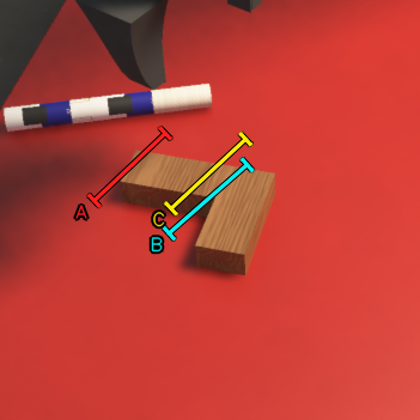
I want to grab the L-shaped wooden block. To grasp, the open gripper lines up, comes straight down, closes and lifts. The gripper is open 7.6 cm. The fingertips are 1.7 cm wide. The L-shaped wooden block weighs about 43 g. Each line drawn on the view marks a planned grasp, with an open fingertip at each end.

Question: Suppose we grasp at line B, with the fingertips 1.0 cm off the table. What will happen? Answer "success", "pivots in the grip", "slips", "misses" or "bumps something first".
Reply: success
